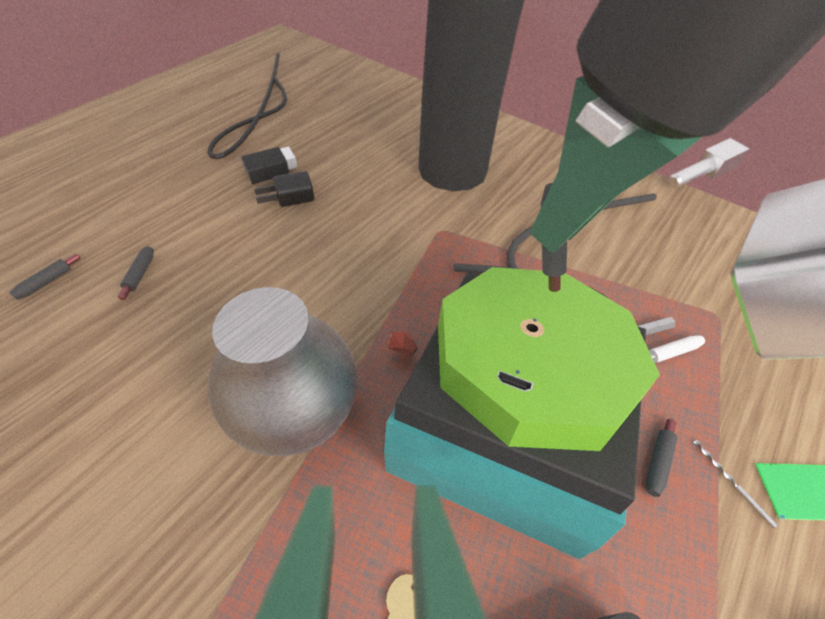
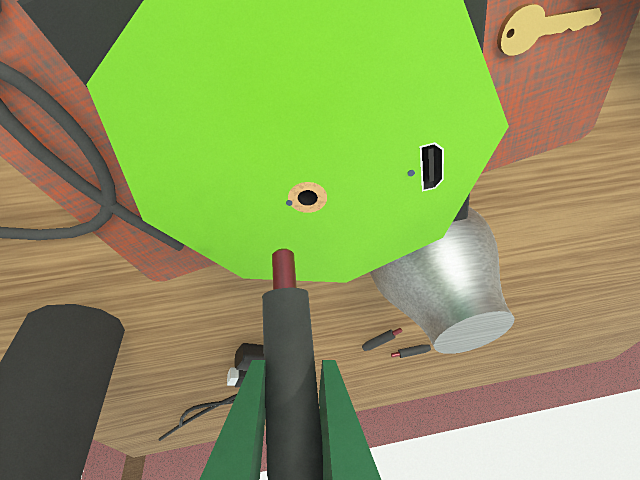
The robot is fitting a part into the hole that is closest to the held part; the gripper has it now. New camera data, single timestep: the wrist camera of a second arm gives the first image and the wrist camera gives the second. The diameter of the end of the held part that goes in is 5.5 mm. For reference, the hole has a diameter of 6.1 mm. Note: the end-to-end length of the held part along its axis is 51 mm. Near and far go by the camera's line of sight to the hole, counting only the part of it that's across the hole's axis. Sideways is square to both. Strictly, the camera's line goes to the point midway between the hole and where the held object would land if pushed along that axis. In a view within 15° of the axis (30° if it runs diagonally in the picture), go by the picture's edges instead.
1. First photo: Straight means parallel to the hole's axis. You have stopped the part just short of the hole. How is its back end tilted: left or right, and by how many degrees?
Left, 17°
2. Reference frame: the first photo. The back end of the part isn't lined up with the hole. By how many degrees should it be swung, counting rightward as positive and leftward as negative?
+17°
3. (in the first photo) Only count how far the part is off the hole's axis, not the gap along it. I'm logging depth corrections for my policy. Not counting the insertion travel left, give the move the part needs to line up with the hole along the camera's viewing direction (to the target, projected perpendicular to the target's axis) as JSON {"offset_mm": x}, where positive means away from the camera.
{"offset_mm": -6}
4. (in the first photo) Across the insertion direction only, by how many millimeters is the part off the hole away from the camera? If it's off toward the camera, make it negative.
+6 mm
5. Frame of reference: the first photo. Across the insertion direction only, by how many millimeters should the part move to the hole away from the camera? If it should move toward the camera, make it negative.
-6 mm
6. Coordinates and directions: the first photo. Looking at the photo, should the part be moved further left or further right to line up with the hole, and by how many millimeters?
Further left, 3 mm
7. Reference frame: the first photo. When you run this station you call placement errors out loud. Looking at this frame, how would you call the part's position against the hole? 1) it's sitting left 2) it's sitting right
2
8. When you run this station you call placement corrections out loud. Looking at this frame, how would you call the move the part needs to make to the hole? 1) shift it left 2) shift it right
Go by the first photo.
1
